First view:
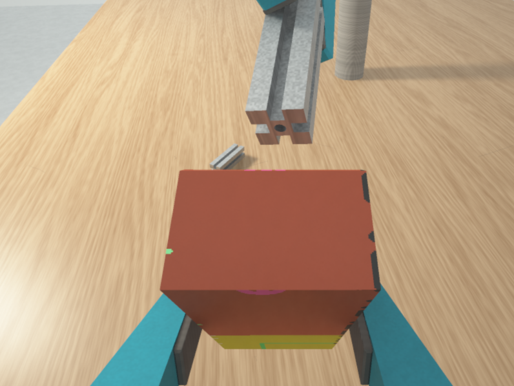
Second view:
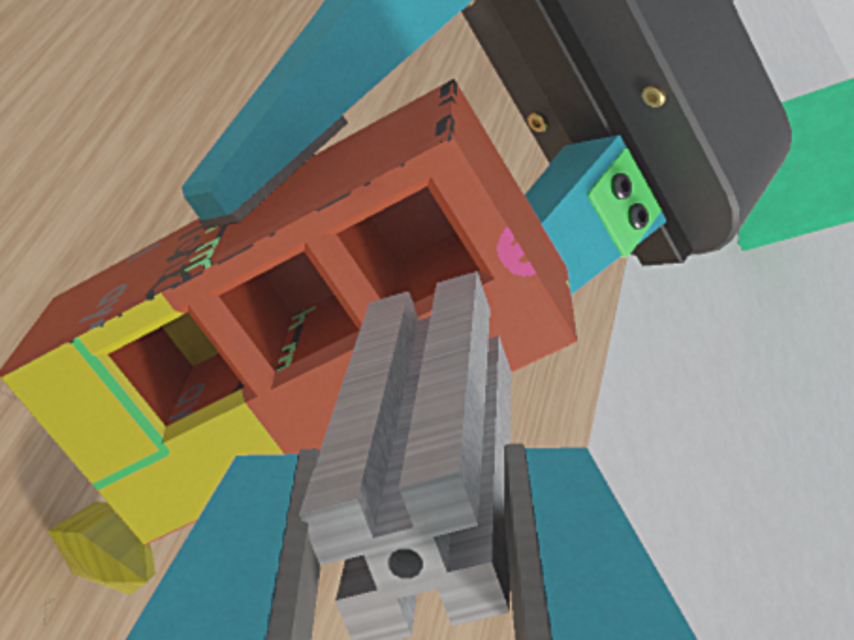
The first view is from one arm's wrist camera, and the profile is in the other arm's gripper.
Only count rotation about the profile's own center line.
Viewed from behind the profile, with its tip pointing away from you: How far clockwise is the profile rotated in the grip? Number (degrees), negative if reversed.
-17
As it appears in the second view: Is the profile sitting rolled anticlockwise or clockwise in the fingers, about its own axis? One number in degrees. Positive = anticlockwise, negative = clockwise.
17
